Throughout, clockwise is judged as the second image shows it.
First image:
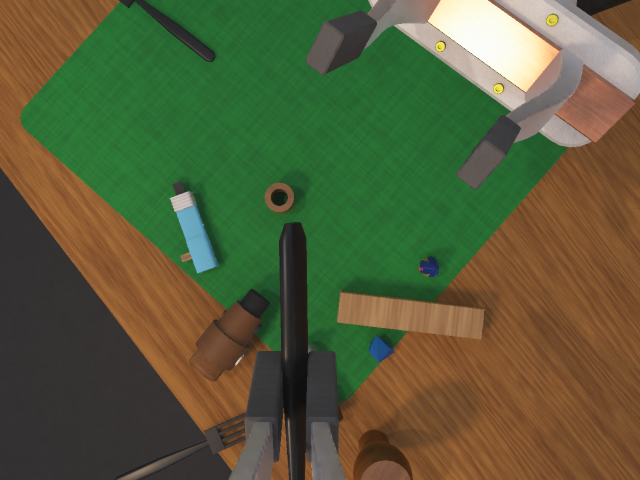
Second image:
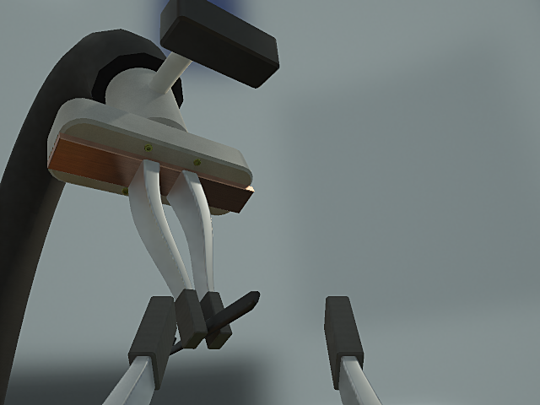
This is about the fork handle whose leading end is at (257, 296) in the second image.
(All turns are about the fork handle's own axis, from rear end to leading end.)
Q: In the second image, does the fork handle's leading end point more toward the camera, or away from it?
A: Toward
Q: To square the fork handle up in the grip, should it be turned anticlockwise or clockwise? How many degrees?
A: 28° anticlockwise
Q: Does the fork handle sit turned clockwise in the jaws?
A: Yes
